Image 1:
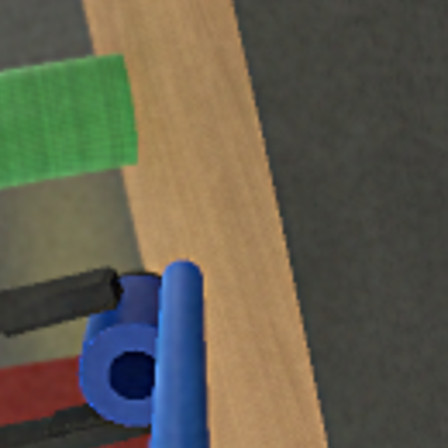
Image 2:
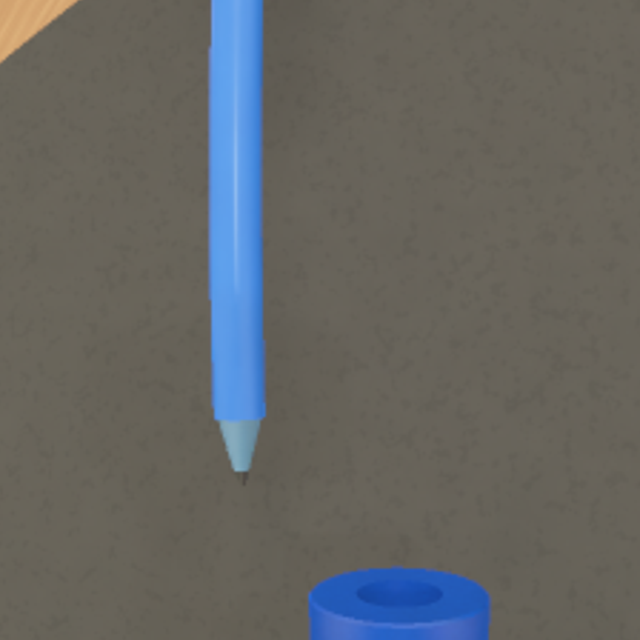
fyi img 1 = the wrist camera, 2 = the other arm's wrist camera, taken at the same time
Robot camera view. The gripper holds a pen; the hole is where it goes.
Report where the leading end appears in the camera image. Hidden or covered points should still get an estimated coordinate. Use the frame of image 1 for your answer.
[182, 262]
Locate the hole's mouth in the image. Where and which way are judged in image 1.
[135, 375]
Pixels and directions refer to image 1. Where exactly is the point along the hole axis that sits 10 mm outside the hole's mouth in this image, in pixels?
[133, 396]
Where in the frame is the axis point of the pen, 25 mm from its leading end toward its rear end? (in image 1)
[182, 307]
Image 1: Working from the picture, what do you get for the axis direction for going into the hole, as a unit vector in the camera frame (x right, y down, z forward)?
[0.00, -0.33, 0.94]
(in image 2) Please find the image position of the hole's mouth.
[399, 593]
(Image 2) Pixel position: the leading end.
[242, 487]
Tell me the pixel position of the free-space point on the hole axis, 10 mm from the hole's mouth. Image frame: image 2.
[400, 518]
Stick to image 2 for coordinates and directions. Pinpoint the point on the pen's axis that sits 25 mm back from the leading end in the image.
[237, 317]
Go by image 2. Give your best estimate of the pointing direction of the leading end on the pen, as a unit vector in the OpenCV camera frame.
[0.00, 0.98, 0.19]
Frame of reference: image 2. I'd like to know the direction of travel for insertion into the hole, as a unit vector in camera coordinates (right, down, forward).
[-0.01, 0.98, 0.18]
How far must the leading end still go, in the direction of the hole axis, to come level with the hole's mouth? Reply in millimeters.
9.9 mm
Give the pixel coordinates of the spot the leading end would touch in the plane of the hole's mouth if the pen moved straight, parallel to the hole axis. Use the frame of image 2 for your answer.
[243, 551]
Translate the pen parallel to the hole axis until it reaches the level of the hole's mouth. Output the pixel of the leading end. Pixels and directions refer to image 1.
[182, 246]
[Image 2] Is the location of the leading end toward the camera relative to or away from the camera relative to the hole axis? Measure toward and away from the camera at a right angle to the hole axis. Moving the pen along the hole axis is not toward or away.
away
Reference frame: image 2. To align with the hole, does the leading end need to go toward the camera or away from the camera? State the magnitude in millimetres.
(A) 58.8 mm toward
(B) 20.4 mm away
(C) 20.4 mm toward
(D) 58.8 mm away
C
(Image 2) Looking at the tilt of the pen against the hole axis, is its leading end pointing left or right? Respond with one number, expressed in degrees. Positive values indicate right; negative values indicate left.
1
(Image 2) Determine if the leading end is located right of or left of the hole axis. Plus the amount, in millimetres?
21.7 mm left
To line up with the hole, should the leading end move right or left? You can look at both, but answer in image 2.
right
